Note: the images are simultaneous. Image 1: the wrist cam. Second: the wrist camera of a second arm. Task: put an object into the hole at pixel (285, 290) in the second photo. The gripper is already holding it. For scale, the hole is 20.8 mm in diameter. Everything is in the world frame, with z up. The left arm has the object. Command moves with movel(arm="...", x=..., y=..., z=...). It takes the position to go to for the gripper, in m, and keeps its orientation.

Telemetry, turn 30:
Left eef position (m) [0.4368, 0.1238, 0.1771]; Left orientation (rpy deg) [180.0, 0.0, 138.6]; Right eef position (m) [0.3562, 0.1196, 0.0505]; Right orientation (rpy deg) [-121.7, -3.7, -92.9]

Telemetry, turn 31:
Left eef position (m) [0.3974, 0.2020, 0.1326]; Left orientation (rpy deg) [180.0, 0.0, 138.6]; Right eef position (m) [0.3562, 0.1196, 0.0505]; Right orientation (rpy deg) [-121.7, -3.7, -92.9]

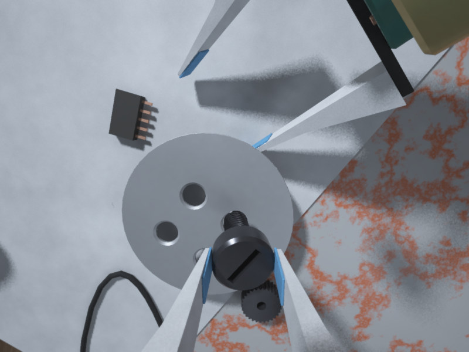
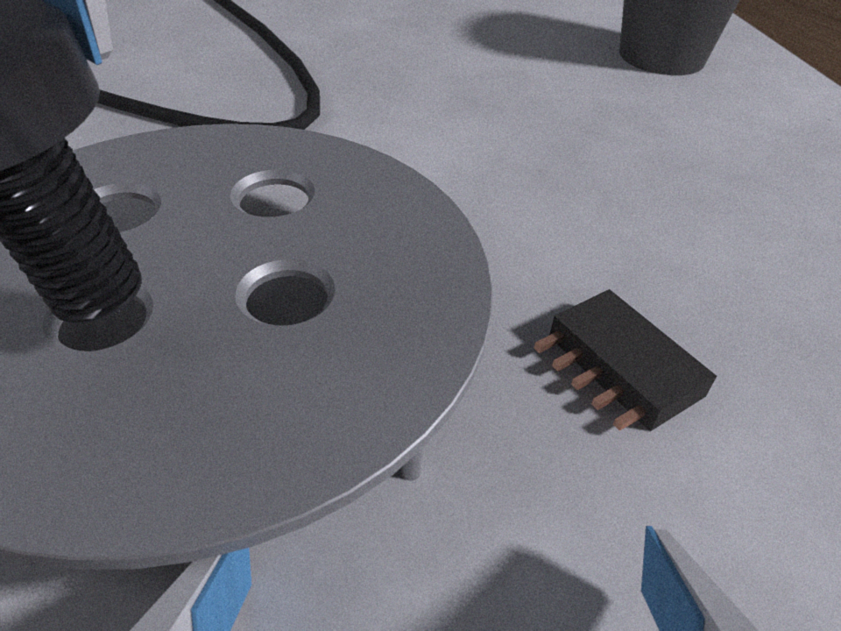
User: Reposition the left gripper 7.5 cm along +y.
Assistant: movel(arm="left", x=0.3974, y=0.2770, z=0.1326)
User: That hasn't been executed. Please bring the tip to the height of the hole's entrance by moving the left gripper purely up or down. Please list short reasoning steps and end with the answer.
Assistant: Now at [0.3974, 0.2020, 0.1326]
Move by [0.0000, 0.0000, -0.0143]
x: 0.3974 + 0.0000 = 0.3974
y: 0.2020 + 0.0000 = 0.2020
z: 0.1326 - 0.0143 = 0.1183
So: movel(arm="left", x=0.3974, y=0.2020, z=0.1183)
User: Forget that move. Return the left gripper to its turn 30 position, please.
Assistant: movel(arm="left", x=0.4368, y=0.1238, z=0.1771)
